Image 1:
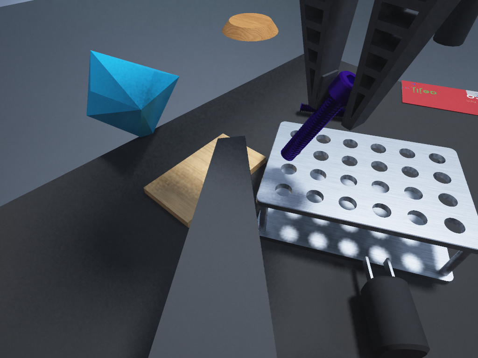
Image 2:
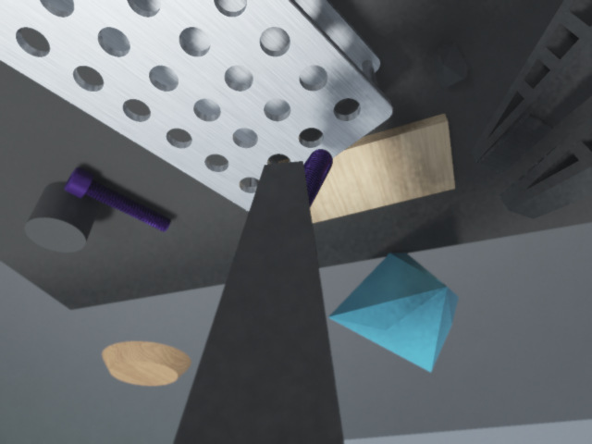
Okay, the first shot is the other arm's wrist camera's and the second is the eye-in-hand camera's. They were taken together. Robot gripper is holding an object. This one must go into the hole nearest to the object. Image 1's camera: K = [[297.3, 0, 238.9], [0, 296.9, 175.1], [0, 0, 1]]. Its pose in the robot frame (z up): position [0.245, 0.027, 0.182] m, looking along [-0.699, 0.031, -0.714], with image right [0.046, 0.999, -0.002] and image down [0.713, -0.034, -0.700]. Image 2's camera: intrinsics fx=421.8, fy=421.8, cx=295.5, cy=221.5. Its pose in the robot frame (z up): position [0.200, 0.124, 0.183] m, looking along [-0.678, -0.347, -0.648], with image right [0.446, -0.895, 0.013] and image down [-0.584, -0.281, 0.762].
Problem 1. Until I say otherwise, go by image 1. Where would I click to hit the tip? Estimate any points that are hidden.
(287, 155)
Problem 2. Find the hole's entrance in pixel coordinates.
(288, 168)
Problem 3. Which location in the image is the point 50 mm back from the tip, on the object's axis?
(337, 98)
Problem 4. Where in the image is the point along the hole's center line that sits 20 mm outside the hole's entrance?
(292, 146)
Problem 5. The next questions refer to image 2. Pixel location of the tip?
(321, 160)
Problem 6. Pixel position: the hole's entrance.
(311, 138)
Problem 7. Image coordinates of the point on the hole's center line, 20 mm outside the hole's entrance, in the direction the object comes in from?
(312, 170)
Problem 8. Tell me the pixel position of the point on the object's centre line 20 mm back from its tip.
(309, 179)
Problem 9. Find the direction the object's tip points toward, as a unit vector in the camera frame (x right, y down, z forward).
[0.26, -0.48, 0.84]
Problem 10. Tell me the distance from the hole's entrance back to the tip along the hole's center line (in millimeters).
14.4 mm
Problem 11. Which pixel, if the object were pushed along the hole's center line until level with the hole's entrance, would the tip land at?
(319, 137)
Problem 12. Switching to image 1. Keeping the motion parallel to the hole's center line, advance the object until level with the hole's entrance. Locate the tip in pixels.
(284, 171)
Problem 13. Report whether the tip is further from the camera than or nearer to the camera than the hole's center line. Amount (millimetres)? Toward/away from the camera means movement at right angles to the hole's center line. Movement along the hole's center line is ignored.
Nearer, 2.6 mm
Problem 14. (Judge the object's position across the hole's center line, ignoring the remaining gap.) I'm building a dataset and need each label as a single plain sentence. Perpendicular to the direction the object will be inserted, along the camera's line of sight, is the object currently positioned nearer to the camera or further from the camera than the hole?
It is positioned nearer to the camera.
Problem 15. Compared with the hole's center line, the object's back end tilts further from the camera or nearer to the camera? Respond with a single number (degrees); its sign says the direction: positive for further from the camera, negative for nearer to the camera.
-4
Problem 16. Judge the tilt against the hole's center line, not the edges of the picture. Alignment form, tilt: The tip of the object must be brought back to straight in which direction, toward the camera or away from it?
The tip must be brought back 4° toward the camera.
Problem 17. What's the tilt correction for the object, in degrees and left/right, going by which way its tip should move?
25° right
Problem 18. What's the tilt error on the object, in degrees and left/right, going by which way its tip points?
25° left
